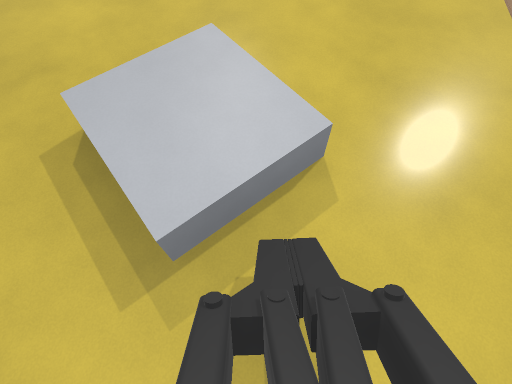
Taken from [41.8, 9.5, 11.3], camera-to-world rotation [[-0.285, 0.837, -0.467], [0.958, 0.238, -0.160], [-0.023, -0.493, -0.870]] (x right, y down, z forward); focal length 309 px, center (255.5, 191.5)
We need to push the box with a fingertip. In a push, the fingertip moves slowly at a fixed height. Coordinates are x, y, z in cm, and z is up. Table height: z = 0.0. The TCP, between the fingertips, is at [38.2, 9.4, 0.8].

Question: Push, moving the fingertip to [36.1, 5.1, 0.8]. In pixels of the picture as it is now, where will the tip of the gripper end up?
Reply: [197, 176]

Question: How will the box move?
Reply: It slides, and turns clockwise by about 20° (seen from above).

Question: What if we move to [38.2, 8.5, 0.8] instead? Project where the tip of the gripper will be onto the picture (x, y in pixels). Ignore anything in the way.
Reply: [264, 246]
